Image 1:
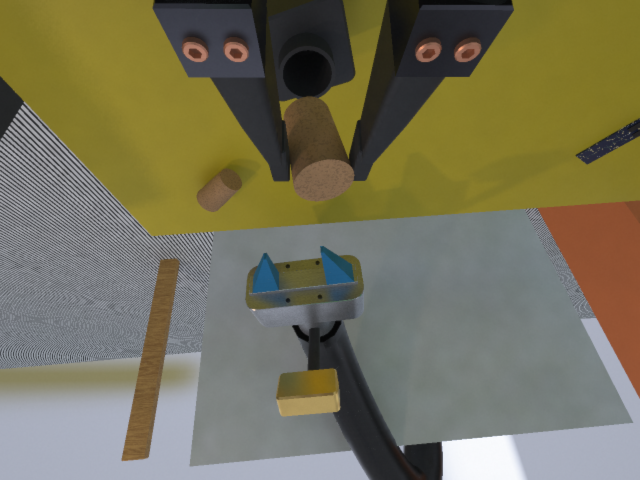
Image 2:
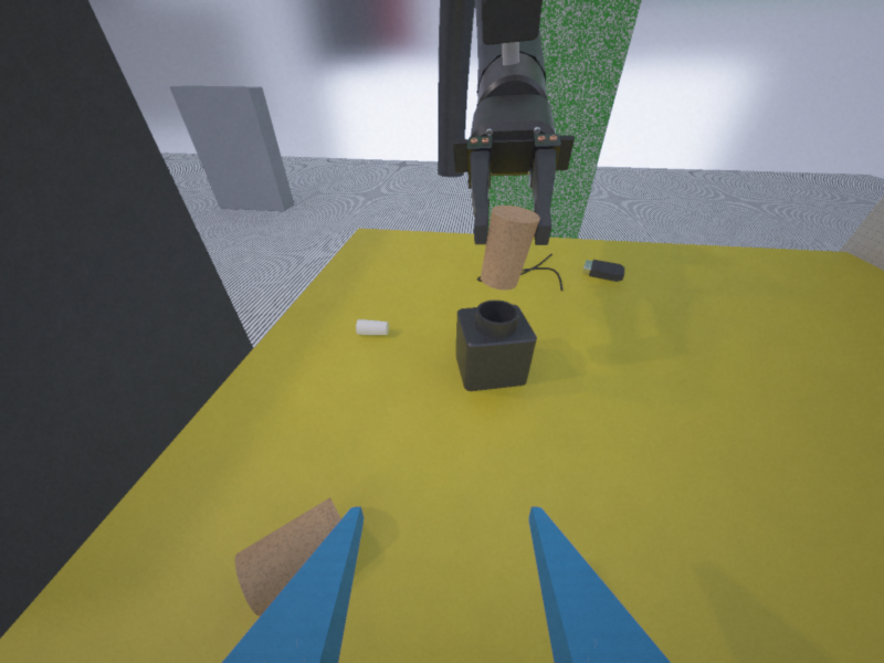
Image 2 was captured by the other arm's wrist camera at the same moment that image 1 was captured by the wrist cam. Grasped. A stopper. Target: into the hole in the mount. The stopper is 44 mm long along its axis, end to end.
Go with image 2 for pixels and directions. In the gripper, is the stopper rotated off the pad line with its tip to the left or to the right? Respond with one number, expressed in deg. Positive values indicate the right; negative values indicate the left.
-10

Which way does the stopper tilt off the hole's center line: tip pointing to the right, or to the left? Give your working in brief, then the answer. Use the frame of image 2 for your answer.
Tip at [498, 280]
30 mm back along its center line: [509, 236]
If it were straight, that would be at [504, 236]
The difference has a component of 5.8 px to the right
At about 1.68 px/mm, that's 5.8 / 1.68 = 3.5 mm
Its tail end leans asin(3.5 / 30) = 7° that way, so its tip points to the left
So: left

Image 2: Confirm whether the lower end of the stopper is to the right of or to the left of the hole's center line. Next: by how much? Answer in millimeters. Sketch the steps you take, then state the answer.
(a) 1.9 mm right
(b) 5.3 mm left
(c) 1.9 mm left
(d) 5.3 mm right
Tip at [498, 280], hole at [497, 311]
Gap along the axis ≈ 28.4 mm
Pushed straight in, it lands at [494, 315]
Its miss has a component of 2.7 px to the left
Scale that way ≈ 1.4 px/mm
Offset = 2.7 / 1.4 = 1.9 mm
So: c

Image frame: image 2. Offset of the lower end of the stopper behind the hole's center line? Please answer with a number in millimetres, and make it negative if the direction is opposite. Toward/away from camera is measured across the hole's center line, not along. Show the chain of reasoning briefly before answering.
Image 2: tip at [498, 280], hole at [497, 311]
Image 1: tip at [306, 117], hole at [307, 75]
Let g be the gap along the axis, d the offset away from image 2's camera, and s the offset to the right in image 2
s ≈ -1.9 mm
In image 2 it looks 20.6 mm out along the axis: 0.83 g + 0.56 d = 20.6
In image 1 it looks 19.4 mm out along the axis: 0.53 g - 0.84 d + 0.12 s = 19.4
Solving: g = 28.5 mm, d = -5.4 mm
So: -5.4
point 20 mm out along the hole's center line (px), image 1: [309, 98]
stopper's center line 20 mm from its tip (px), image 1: [314, 144]
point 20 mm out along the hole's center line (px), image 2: [500, 287]
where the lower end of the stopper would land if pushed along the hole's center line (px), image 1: [303, 84]

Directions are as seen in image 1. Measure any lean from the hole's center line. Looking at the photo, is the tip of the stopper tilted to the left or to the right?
To the left.
